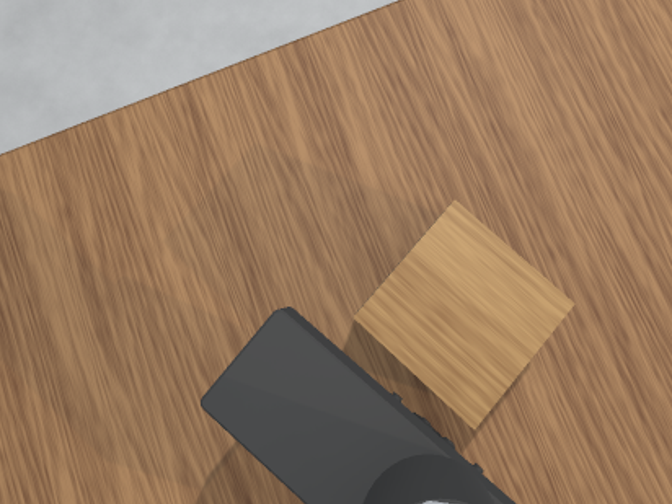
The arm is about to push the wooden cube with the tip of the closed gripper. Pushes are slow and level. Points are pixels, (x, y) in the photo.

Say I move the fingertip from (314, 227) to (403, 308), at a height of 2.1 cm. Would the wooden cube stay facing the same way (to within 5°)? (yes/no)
no
